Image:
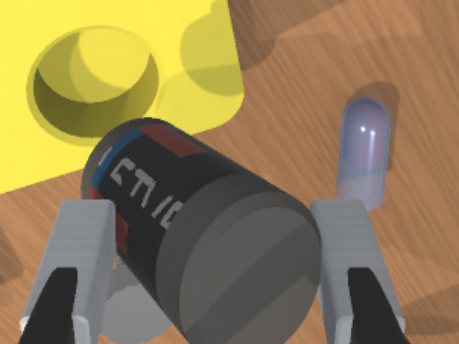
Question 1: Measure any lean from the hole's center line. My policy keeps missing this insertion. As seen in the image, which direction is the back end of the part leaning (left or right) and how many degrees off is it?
Right, 18 degrees
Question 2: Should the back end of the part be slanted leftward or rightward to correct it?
It should be slanted leftward.
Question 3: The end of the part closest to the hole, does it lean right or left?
It leans left.
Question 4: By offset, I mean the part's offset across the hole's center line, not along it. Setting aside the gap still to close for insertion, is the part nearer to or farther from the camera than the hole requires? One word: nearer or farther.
farther
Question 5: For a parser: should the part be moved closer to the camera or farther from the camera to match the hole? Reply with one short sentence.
It should be moved closer to the camera.
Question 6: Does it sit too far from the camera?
Yes.
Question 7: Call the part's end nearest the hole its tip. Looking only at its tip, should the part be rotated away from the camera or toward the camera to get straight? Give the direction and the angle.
Toward the camera, 14°
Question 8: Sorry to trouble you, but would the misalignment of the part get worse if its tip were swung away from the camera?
Yes
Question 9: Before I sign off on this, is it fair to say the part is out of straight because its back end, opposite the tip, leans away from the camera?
No
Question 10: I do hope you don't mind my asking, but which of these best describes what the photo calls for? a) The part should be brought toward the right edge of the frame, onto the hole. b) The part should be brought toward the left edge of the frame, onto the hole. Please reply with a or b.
b
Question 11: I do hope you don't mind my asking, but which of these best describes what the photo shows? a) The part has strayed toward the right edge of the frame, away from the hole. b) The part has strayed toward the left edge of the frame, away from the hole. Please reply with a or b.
a
